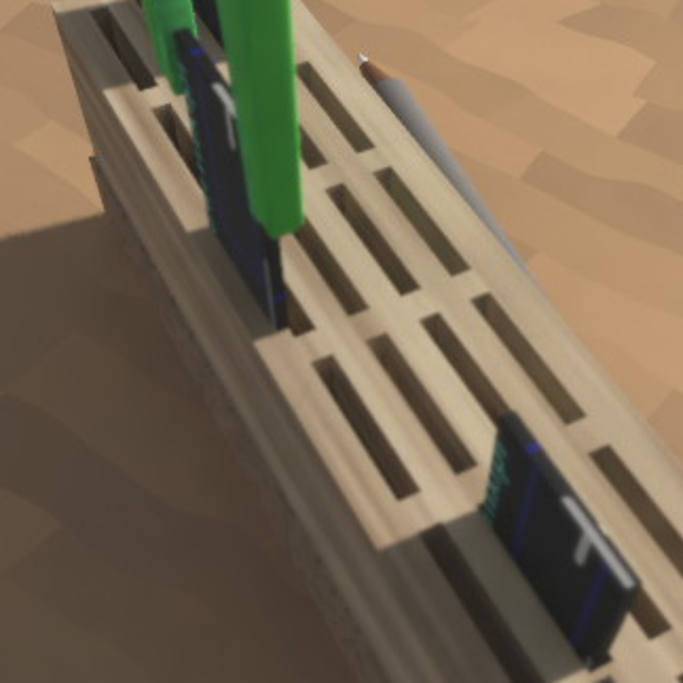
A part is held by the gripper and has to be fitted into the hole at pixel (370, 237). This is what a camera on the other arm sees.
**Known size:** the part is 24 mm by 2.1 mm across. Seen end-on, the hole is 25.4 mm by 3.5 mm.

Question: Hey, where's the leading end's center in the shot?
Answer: [248, 275]
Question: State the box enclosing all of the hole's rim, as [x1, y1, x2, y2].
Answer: [323, 182, 421, 296]
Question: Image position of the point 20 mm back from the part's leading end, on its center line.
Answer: [230, 164]
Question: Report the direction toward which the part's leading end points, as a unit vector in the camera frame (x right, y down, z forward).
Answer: [-0.03, 0.53, 0.84]
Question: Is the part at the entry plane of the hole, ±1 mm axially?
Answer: Yes
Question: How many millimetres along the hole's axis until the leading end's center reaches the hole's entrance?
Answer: 0.1 mm
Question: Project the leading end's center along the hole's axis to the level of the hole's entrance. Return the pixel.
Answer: [248, 276]
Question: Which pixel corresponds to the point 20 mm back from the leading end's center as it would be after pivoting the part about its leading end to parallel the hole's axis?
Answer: [230, 164]
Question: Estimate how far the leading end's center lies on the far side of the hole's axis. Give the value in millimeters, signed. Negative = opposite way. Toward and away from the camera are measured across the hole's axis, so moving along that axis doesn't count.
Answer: -6.5
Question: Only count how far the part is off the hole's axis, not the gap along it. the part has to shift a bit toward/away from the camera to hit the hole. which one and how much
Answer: away, 6.5 mm
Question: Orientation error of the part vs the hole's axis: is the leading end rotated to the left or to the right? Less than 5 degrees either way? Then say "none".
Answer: none
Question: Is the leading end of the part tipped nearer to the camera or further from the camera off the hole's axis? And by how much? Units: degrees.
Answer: 0 degrees
